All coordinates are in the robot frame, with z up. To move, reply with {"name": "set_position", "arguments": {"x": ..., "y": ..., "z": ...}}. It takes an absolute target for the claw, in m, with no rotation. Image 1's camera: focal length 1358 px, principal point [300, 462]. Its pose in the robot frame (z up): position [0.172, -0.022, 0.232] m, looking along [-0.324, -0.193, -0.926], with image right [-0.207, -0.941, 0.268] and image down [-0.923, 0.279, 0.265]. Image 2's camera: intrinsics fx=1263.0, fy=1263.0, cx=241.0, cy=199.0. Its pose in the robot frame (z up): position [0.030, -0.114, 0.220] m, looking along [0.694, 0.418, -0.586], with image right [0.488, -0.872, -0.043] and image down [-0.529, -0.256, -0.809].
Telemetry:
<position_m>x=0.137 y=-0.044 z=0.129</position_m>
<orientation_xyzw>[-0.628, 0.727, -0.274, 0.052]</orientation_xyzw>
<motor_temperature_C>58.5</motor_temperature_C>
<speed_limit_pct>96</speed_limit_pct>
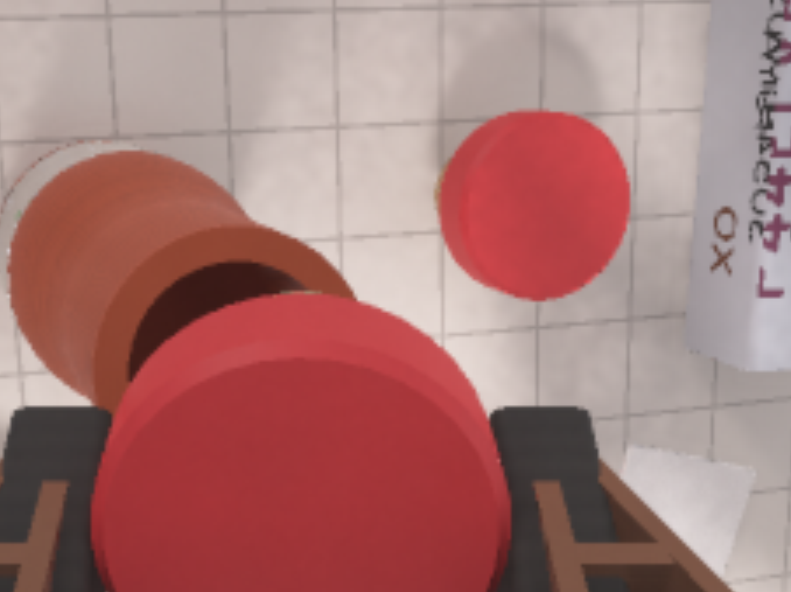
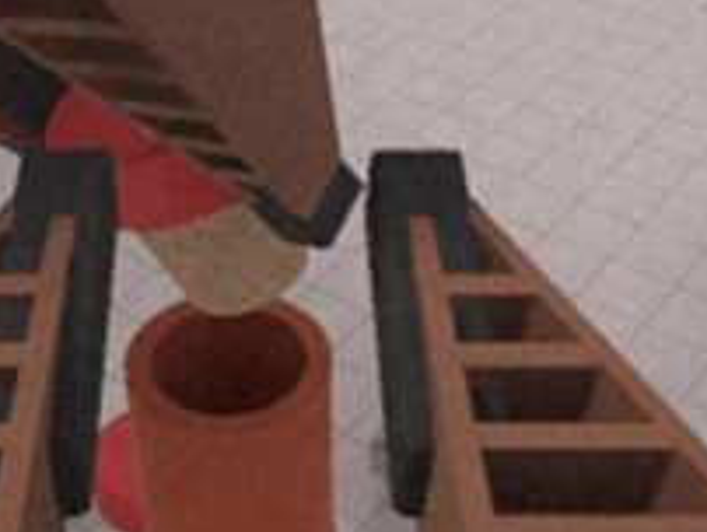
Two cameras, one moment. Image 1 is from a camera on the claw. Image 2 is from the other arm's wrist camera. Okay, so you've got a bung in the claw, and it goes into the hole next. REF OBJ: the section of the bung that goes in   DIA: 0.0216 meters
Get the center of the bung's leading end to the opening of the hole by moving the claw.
{"name": "set_position", "arguments": {"x": 0.135, "y": -0.041, "z": 0.114}}

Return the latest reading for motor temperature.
58.5 C
